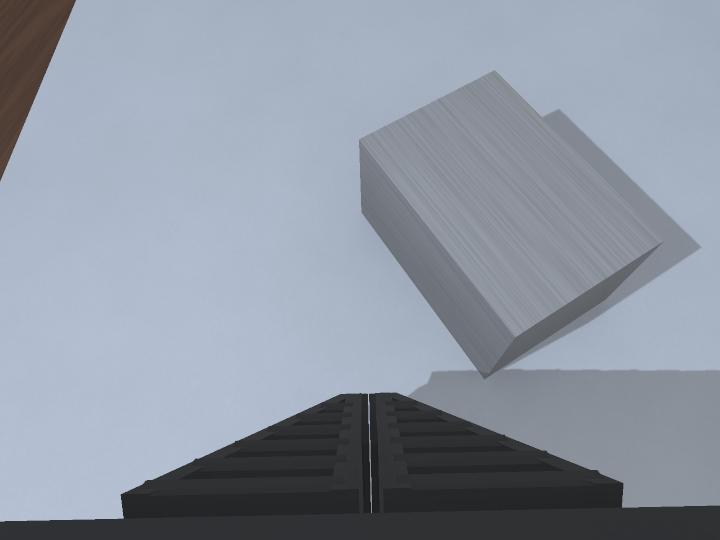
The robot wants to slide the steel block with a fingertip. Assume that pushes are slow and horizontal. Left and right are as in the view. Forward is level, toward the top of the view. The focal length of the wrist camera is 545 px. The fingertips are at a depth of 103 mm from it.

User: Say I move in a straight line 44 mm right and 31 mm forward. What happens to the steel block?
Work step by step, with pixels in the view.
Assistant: The push goes from [369, 428] to [573, 275].
In the view, it goes mostly right.
The center of mass is at [489, 224]. Projected to the push's height, it's at [493, 214].
The push's line passes below the center of mass.
Pushing right, below the center of mass, turns it counterclockwise.
Answer: It slides, and turns counterclockwise by about 45° (seen from above).

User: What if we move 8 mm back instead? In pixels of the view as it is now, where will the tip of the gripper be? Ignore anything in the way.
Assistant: [369, 474]

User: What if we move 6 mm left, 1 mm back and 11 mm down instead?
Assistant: [339, 442]
